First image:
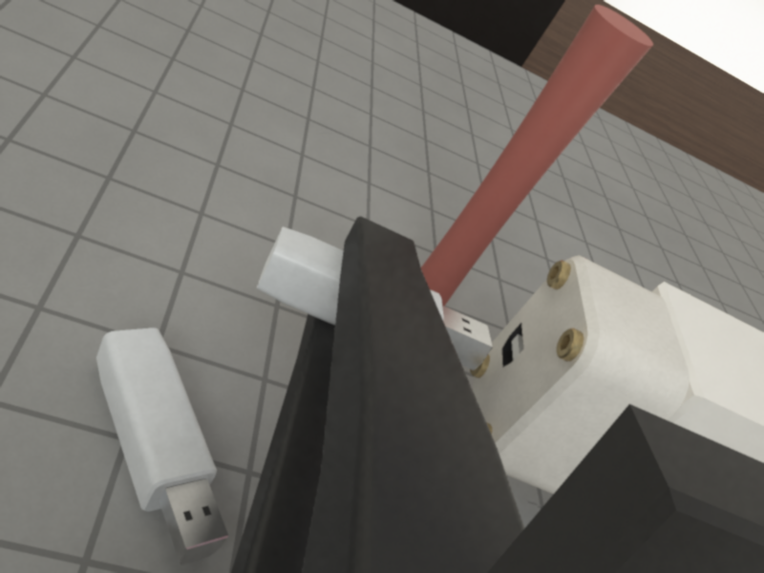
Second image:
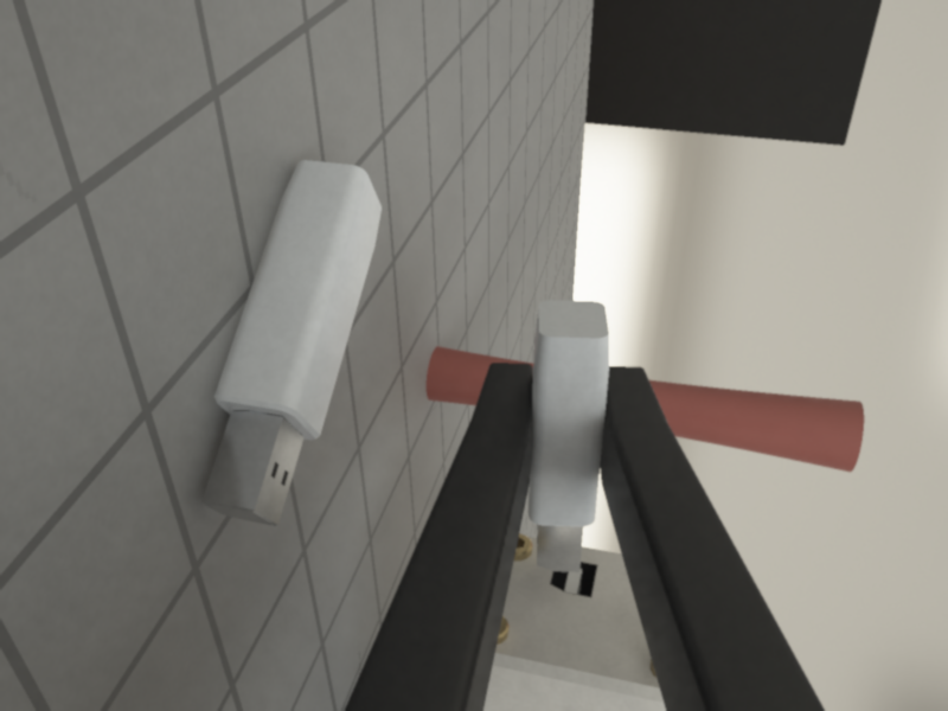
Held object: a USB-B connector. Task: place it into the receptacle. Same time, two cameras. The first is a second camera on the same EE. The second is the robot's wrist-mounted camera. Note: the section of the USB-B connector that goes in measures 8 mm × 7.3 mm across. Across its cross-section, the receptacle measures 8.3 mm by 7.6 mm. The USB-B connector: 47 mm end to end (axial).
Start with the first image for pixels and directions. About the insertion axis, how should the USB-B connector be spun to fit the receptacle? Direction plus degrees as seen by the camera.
CW 11.0°
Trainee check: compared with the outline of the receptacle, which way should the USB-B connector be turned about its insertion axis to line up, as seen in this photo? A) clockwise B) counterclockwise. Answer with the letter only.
A
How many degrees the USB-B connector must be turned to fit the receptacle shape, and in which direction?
11.0° clockwise
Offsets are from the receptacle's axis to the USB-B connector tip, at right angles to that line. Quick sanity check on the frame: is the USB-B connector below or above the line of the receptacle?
Below
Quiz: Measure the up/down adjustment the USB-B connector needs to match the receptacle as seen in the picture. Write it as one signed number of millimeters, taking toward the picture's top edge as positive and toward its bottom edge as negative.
+3 mm
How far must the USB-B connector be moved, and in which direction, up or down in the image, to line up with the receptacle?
3 mm up
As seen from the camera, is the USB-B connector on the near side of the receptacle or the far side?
far
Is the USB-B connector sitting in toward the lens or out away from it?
out
